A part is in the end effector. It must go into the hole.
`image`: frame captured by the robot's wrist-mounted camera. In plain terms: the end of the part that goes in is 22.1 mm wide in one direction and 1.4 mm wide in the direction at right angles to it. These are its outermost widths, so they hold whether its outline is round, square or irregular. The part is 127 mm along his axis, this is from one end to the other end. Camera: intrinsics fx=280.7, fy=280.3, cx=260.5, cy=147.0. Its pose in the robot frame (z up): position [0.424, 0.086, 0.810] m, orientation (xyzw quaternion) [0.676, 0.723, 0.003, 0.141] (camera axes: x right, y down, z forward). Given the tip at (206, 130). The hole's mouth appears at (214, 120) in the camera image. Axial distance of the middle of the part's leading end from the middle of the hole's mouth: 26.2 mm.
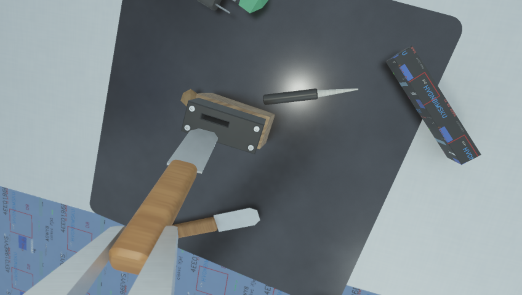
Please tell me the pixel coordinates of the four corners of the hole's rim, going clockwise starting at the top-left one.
(201, 113), (228, 122), (227, 127), (200, 118)

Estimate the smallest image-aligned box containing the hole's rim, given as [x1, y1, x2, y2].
[200, 113, 228, 127]

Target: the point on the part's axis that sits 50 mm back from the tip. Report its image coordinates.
(187, 163)

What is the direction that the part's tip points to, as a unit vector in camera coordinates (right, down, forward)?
[0.07, -0.47, 0.88]

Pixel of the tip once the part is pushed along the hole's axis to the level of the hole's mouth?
(213, 125)

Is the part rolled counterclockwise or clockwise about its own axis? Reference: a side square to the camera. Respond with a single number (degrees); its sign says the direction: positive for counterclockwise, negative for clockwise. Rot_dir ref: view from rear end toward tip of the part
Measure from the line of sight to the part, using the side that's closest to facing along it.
18

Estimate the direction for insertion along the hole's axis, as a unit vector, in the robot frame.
[-0.04, -0.14, -0.99]

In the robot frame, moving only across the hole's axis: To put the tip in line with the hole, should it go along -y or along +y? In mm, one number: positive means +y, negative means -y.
1

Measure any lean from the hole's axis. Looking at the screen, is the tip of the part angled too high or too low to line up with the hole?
Too high

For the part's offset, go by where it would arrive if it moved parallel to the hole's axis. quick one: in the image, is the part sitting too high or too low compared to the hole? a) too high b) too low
b

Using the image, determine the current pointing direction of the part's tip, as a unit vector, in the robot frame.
[-0.28, -0.13, -0.95]

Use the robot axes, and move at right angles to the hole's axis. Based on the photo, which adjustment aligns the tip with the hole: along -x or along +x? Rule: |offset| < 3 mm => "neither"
-x

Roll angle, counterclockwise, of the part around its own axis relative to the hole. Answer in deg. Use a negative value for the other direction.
2

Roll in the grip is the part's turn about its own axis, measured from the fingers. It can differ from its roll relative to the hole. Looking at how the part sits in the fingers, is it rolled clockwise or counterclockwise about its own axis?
Clockwise

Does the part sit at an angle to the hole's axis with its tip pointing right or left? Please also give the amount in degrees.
Right, 1°

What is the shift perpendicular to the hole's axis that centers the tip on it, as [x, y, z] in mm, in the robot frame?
[-4.5, 0.8, 0.1]
